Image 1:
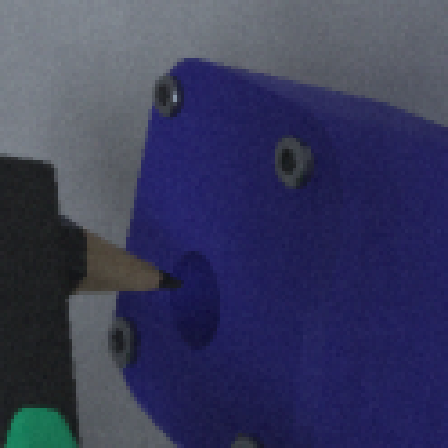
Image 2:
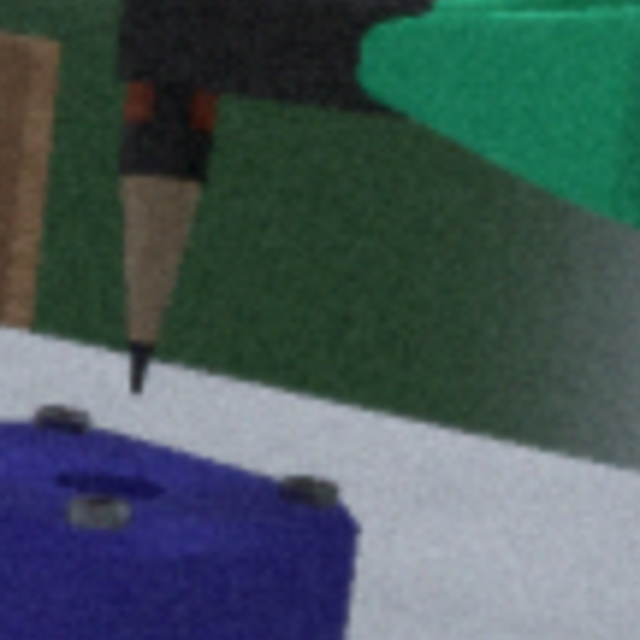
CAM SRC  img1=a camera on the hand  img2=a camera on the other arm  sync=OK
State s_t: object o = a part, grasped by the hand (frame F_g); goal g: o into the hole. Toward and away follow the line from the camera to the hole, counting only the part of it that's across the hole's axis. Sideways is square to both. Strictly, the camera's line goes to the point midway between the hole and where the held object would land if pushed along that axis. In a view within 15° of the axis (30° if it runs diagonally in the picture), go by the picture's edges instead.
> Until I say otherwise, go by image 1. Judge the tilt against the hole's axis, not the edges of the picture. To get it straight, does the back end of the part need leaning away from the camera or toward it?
Away from the camera
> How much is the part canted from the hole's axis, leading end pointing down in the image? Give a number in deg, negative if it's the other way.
3.2
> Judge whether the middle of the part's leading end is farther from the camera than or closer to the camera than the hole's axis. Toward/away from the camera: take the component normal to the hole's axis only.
closer
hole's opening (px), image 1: [194, 298]
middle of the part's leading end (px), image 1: [179, 284]
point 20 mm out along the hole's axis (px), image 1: [48, 279]
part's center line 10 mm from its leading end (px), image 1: [114, 268]
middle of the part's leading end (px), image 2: [135, 395]
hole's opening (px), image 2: [110, 485]
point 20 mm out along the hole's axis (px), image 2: [138, 229]
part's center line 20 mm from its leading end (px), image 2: [166, 143]
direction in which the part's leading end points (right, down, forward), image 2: [-0.13, 0.99, 0.06]
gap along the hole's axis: 6.4 mm
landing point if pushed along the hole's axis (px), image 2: [126, 473]
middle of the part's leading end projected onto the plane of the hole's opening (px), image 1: [225, 290]
